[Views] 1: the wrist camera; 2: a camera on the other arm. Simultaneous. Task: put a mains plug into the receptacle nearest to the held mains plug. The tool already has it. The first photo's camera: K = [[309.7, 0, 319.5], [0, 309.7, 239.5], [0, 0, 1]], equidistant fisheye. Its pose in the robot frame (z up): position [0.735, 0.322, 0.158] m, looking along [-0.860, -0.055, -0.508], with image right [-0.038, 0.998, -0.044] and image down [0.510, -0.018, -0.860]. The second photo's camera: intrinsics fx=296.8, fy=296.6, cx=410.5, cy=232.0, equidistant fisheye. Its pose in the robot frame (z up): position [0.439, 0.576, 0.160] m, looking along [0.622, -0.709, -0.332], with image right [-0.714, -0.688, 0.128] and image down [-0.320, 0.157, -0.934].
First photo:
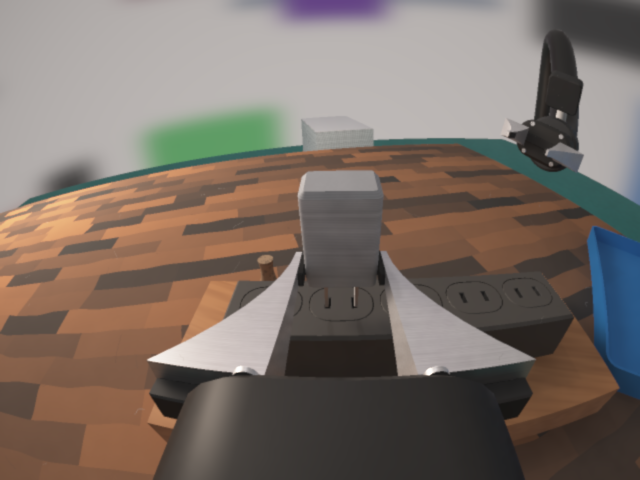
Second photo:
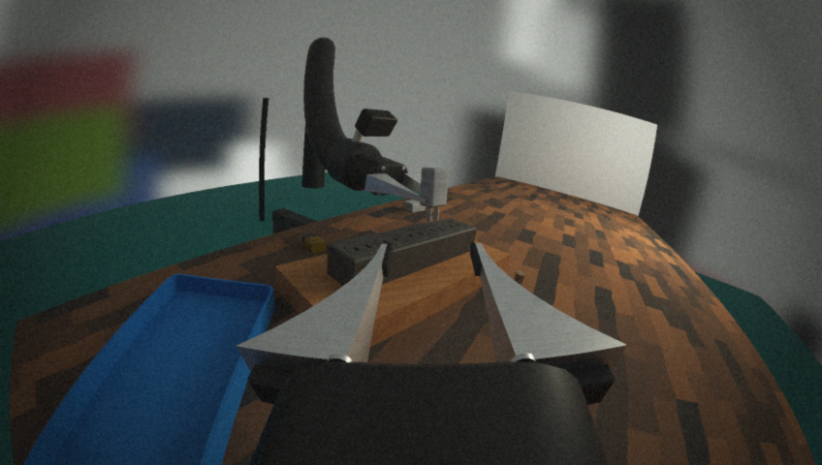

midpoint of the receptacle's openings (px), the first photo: [341, 302]
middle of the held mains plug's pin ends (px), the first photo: [341, 302]
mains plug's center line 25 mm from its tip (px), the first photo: [341, 260]
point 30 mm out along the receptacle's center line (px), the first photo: [341, 250]
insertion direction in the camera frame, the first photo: [0.04, 0.86, 0.51]
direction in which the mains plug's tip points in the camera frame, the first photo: [0.05, 0.79, 0.61]
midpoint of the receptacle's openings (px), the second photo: [436, 229]
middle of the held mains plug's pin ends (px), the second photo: [432, 221]
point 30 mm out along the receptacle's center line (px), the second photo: [440, 203]
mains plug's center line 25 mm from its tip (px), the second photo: [433, 199]
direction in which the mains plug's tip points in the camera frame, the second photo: [-0.04, 0.97, 0.26]
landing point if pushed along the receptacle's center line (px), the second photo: [431, 227]
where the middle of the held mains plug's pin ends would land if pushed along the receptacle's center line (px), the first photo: [341, 314]
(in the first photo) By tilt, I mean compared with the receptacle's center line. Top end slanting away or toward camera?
toward
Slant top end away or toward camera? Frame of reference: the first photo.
away
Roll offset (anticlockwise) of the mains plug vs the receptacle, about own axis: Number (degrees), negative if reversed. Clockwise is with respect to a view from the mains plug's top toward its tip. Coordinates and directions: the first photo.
-1
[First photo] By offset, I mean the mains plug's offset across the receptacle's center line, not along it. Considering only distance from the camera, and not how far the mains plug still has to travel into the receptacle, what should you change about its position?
Move it farther from the camera
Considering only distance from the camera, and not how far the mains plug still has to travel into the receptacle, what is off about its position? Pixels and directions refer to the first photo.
It is too close to the camera
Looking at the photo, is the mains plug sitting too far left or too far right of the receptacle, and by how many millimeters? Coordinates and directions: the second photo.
Too far left, 6.2 mm
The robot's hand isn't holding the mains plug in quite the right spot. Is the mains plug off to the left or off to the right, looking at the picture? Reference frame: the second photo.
It's off to the left.
